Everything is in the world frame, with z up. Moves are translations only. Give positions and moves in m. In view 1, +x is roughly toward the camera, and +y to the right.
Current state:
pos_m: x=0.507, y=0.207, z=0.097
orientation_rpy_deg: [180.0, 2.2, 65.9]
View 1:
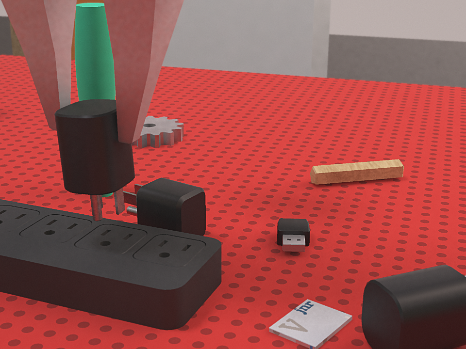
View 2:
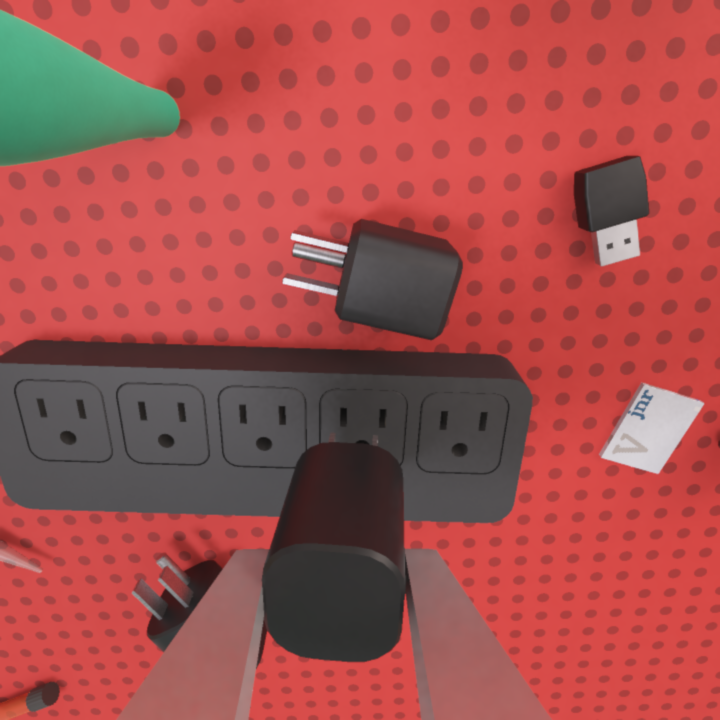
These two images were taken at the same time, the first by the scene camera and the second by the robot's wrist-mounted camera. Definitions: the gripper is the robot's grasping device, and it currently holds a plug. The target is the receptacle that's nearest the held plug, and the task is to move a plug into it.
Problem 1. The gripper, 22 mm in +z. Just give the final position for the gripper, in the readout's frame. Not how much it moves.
x=0.507, y=0.207, z=0.119
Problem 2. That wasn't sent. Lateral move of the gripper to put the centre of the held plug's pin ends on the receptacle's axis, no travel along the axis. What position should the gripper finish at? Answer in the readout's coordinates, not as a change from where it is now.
x=0.507, y=0.210, z=0.097
